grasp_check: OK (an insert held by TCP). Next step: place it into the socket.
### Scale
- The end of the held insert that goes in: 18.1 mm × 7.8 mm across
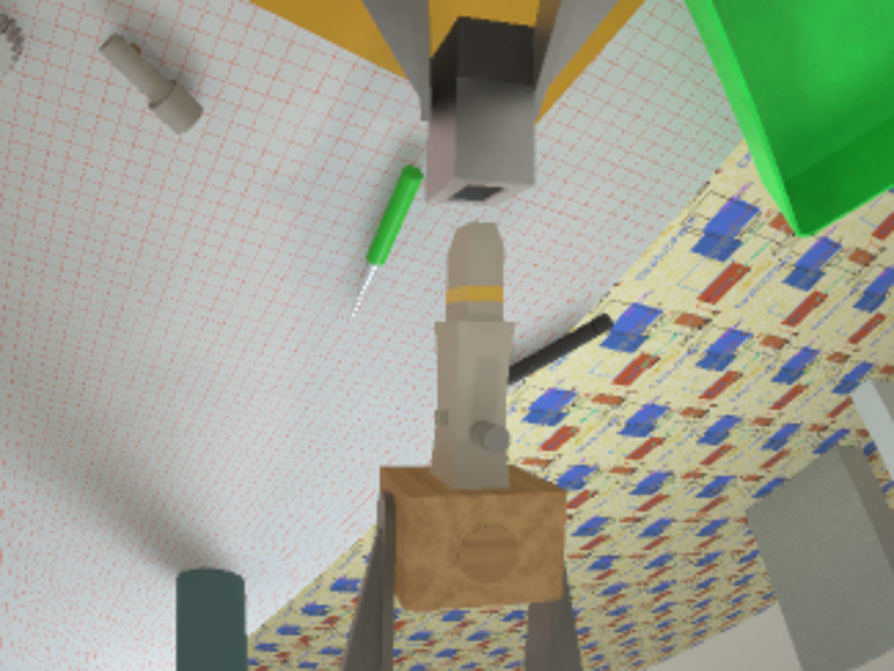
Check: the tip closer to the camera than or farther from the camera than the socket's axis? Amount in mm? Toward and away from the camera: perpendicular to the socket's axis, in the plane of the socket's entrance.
Unclear from this view: somewhere between 6 mm closer and 8 mm farther. I'd look again from closer, or from another side.
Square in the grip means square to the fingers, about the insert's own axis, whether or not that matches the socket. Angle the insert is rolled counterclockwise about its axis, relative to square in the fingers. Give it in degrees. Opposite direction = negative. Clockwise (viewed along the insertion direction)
0
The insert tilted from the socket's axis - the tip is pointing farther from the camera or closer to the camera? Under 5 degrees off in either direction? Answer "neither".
neither
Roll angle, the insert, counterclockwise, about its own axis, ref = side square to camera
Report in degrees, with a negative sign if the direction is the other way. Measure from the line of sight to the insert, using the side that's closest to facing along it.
-16
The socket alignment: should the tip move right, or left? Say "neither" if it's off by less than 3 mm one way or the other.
neither
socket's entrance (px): [476, 194]
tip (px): [475, 226]
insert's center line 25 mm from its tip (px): [472, 338]
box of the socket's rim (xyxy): [447, 185, 507, 203]
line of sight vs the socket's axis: 79 degrees
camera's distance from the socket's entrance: 16.8 cm
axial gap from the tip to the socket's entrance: 7 mm
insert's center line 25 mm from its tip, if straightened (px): [472, 338]
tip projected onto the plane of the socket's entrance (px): [476, 194]
